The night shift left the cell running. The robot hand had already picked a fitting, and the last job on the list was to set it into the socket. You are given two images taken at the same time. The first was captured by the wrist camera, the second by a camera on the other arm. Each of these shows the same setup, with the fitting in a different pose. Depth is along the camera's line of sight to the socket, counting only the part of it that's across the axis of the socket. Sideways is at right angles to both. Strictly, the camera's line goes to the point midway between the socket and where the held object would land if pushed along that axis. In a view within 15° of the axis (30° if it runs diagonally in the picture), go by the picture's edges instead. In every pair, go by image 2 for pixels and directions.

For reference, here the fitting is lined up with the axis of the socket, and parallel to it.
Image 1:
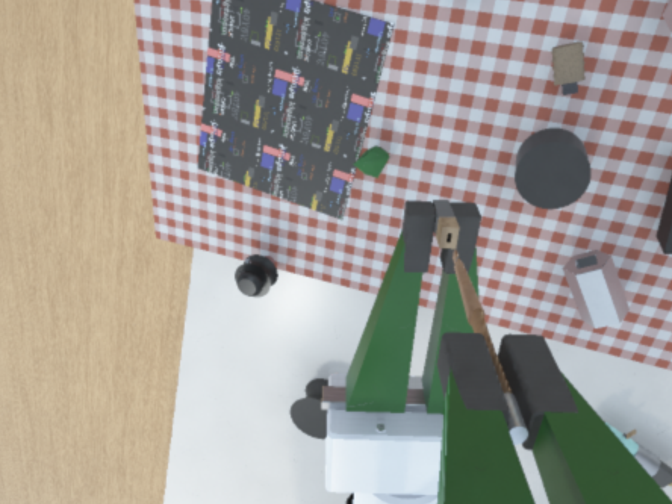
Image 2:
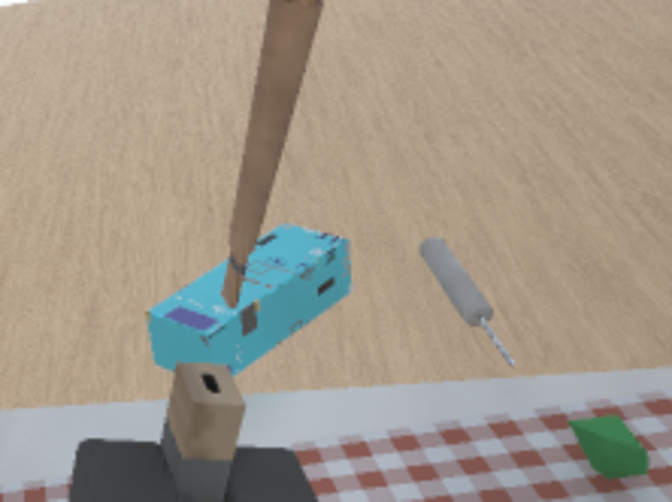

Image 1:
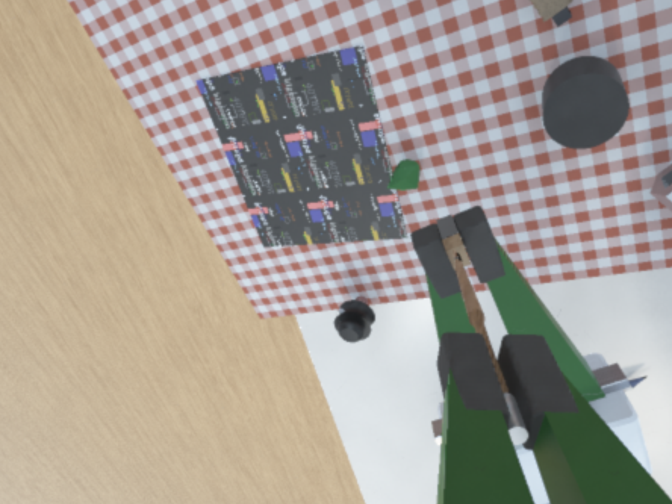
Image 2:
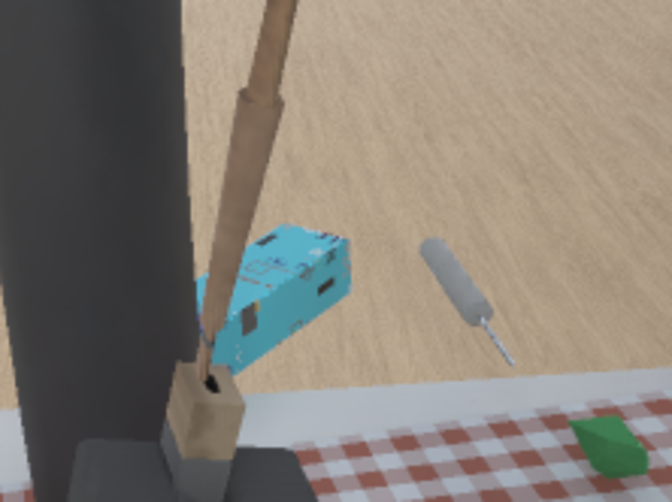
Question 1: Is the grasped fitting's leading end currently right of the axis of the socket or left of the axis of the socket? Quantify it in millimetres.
left, 1.4 mm
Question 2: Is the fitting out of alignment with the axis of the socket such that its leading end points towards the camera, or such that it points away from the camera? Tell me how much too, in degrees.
0.0 degrees
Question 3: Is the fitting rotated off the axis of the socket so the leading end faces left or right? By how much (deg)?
0.0 degrees

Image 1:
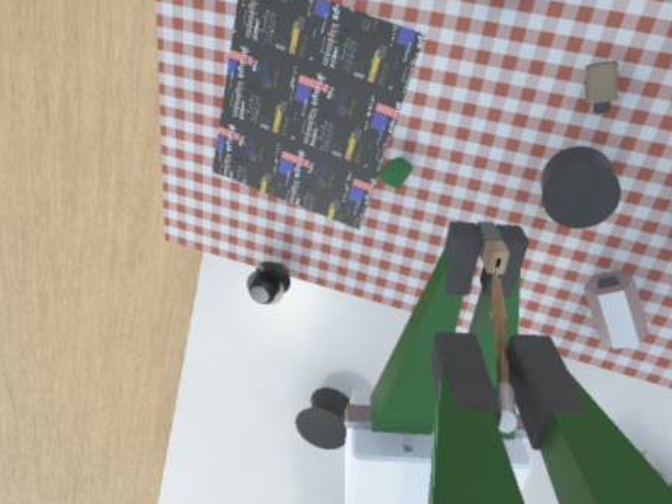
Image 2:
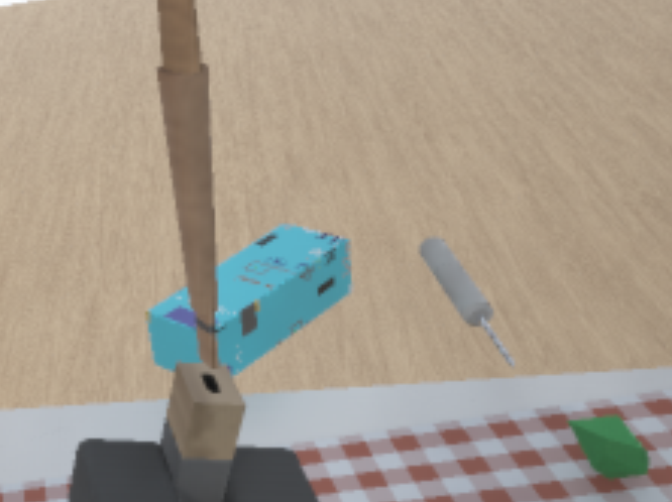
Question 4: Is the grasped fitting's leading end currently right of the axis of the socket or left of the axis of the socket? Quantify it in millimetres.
left, 0.7 mm
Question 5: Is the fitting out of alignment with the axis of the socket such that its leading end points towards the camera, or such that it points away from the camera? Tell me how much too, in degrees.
towards, 1.5 degrees
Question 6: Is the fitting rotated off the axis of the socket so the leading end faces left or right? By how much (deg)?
right, 15.0 degrees

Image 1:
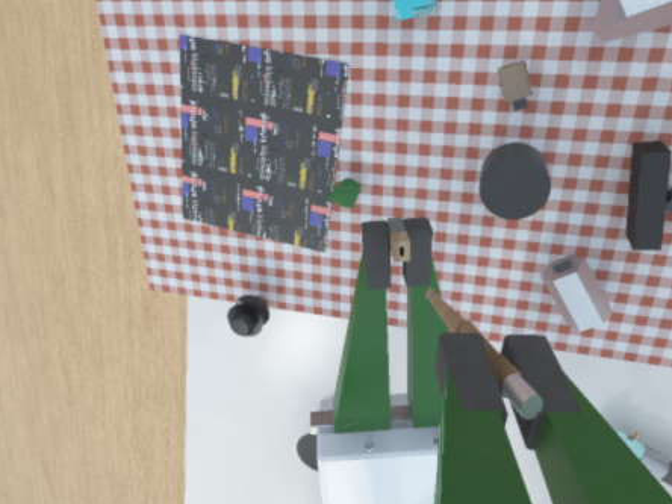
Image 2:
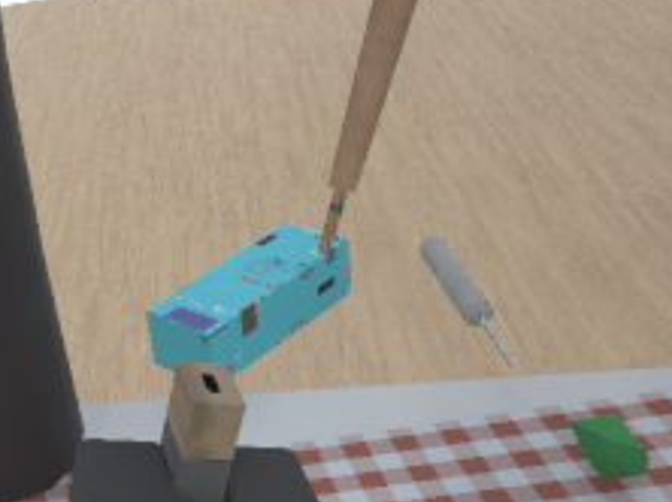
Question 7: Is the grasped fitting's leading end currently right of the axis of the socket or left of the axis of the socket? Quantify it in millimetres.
right, 8.6 mm
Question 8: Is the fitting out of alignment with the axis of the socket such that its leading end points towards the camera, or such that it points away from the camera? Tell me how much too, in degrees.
towards, 13.2 degrees
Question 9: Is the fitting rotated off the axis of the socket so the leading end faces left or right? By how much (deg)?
left, 1.4 degrees

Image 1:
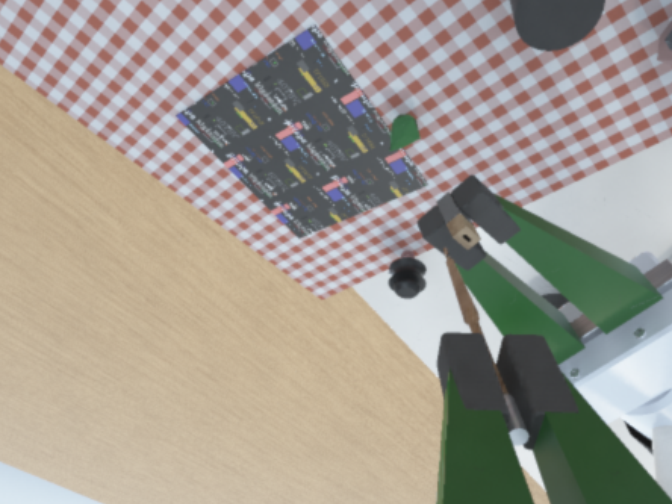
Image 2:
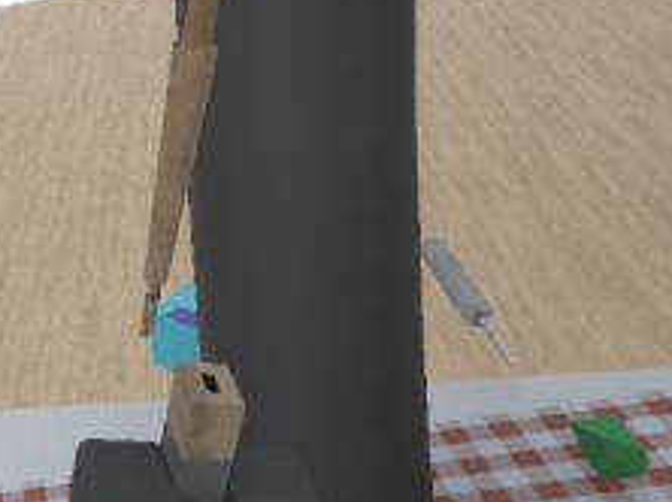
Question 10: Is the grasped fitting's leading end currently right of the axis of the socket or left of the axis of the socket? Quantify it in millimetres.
left, 8.7 mm
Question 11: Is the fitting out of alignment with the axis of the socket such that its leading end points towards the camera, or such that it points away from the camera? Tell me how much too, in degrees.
towards, 6.3 degrees
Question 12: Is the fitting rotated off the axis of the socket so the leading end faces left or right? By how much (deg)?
right, 1.1 degrees
